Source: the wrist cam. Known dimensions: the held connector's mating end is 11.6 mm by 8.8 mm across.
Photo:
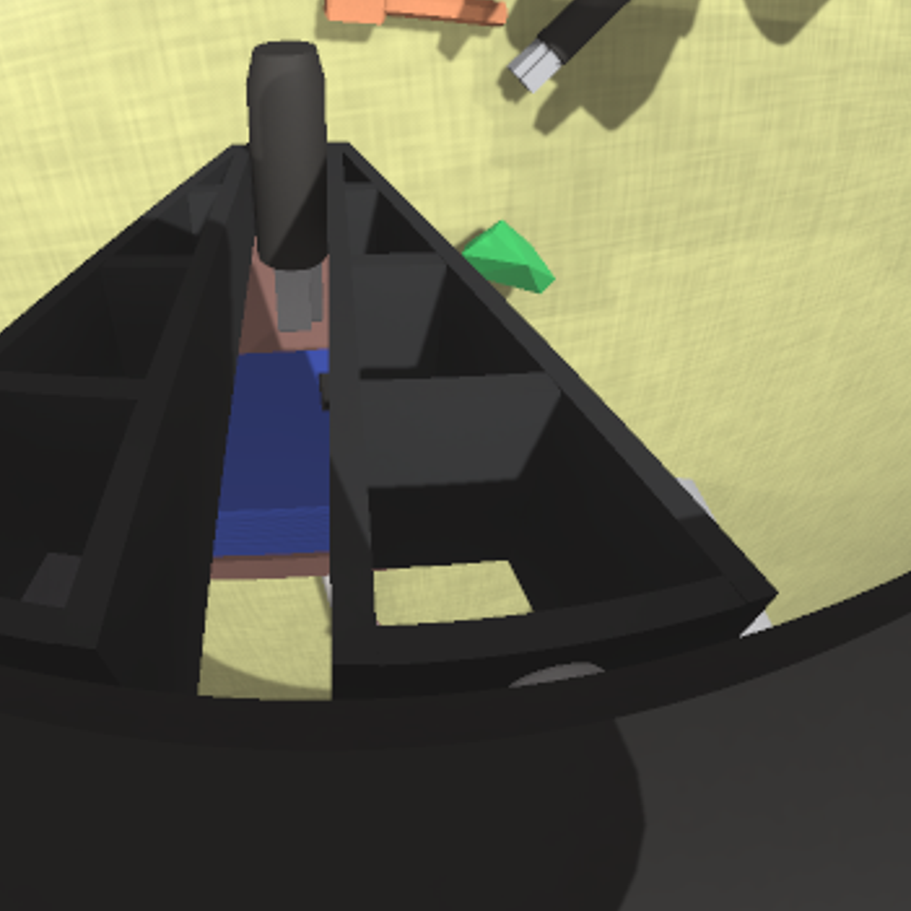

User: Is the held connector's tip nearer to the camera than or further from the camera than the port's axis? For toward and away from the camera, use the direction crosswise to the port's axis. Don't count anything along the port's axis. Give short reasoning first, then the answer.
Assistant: Tip at [296, 314], port at [337, 390]
Gap along the axis ≈ 25.5 mm
Pushed straight in, it lands at [300, 403]
Its miss has a component of 12.1 px nearer to the camera
Scale that way ≈ 2.97 px/mm
Offset = 12.1 / 2.97 = 4.1 mm
Final answer: nearer
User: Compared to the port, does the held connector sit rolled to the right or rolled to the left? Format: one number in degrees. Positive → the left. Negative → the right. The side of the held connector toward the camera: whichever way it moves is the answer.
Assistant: 4
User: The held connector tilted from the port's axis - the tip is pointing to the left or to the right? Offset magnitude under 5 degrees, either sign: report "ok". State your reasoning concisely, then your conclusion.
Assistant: Tip at [296, 314]
50 mm back along its center line: [285, 76]
If it were straight, that would be at [285, 76]
The difference has a component of 0.0 px to the left
At about 5.86 px/mm, that's 0.0 / 5.86 = 0.0 mm
Its rear end leans asin(0.0 / 50) = 0° that way
Final answer: ok
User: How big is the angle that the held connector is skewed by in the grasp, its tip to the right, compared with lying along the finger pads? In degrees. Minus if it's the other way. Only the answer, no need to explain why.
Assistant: 0
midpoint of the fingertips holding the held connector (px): [291, 179]
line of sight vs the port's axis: 47 degrees
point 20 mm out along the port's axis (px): [337, 322]
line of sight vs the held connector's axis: 53 degrees
